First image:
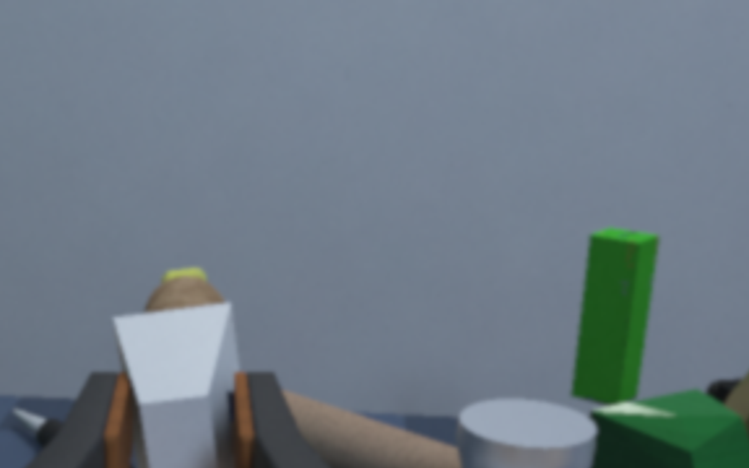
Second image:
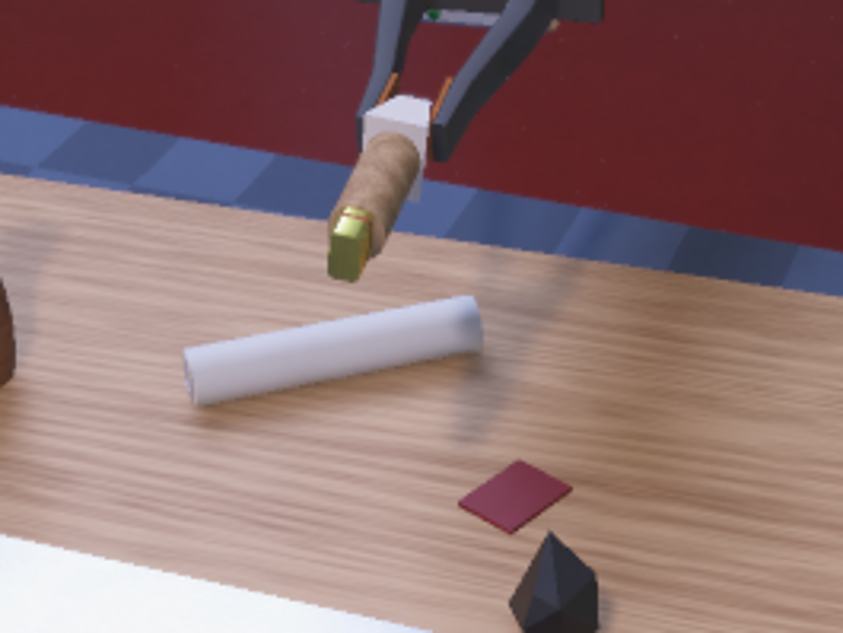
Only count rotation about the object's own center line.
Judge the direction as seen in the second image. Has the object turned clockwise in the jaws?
yes

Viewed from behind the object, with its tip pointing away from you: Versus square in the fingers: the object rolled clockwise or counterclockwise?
counterclockwise

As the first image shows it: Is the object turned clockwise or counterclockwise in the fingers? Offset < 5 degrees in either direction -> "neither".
counterclockwise

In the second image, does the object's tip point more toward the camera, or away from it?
toward
